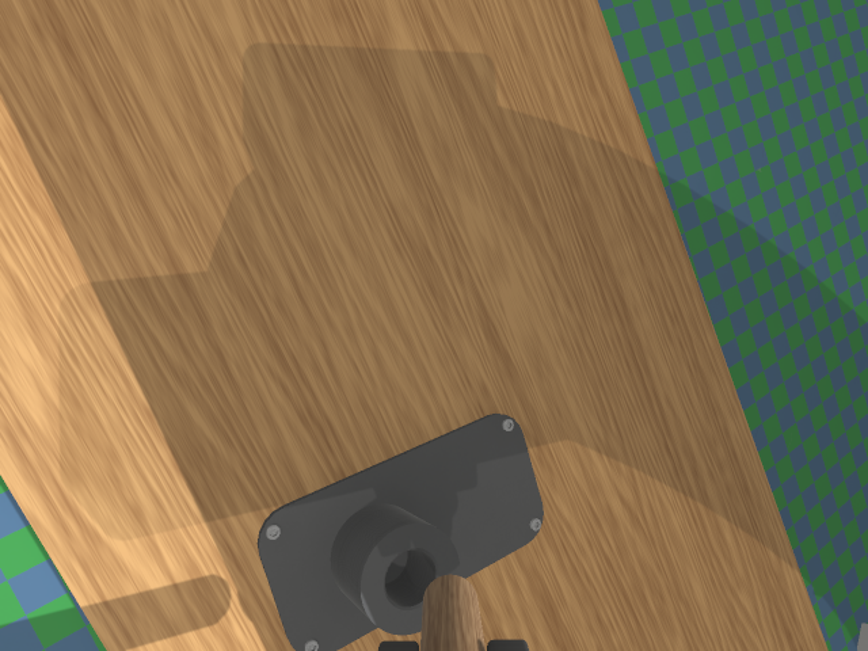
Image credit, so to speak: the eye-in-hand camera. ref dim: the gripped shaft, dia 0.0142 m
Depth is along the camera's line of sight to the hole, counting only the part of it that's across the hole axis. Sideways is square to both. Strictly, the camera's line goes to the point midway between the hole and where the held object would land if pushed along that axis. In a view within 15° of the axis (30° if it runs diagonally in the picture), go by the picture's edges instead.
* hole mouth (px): [412, 579]
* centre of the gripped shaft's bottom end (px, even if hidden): [450, 599]
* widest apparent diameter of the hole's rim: 60 px
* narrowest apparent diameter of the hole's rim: 49 px
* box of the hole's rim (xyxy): [386, 550, 437, 607]
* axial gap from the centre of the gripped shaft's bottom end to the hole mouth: 21.1 mm
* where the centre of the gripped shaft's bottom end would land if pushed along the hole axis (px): [415, 573]
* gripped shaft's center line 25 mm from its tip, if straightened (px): [502, 637]

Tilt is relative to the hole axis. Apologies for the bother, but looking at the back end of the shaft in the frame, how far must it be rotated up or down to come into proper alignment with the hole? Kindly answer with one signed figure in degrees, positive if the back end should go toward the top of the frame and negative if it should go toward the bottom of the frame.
+17°

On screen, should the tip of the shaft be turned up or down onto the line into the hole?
down

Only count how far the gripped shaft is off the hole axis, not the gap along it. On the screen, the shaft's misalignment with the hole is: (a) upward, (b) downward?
(a) upward

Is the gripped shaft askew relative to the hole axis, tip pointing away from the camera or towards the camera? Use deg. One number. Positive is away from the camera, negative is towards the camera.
22

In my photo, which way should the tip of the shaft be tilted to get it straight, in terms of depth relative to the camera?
Toward the camera
